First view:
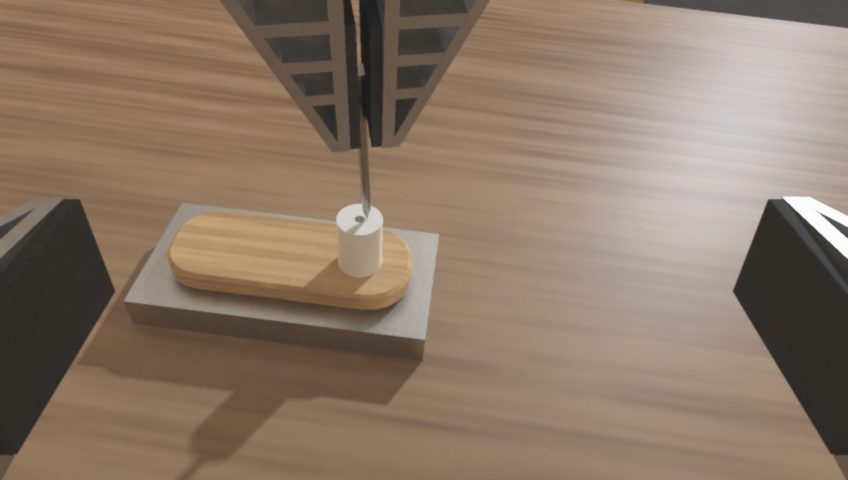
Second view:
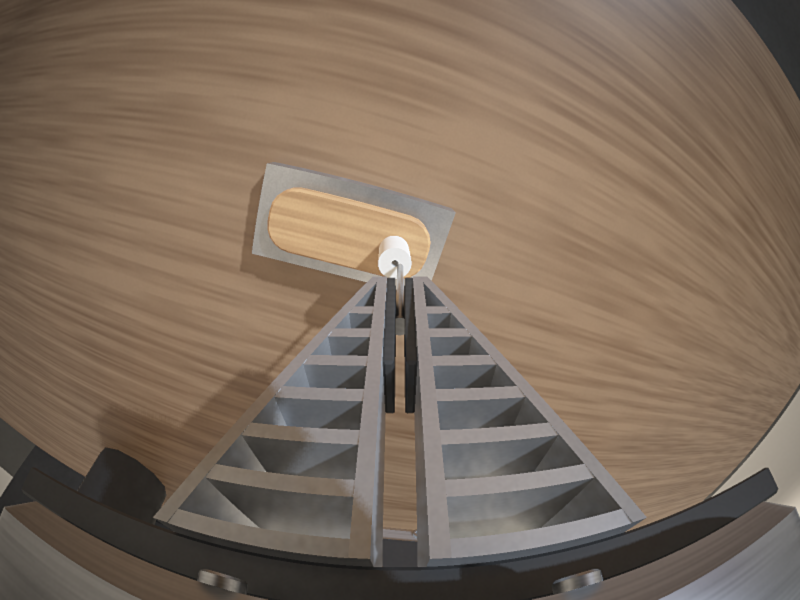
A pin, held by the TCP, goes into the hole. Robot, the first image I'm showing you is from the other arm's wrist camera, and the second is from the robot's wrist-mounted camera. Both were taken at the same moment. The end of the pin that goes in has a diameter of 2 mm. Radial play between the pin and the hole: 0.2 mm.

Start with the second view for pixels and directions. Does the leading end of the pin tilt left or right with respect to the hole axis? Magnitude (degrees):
3° right

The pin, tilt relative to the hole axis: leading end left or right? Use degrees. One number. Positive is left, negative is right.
-3
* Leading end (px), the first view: (367, 217)
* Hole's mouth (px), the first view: (359, 219)
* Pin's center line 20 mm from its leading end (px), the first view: (363, 147)
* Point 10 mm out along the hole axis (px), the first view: (359, 185)
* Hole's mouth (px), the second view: (394, 263)
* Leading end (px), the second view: (400, 263)
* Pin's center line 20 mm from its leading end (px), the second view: (400, 291)
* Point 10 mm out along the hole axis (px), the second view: (395, 275)
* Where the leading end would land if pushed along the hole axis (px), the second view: (400, 263)
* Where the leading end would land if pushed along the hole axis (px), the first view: (367, 218)

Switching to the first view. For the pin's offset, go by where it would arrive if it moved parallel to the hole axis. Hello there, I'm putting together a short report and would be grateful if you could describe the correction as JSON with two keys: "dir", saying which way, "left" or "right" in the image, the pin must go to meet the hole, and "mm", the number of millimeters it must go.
{"dir": "left", "mm": 1.7}

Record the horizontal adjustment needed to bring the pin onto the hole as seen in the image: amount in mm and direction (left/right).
1.7 mm left
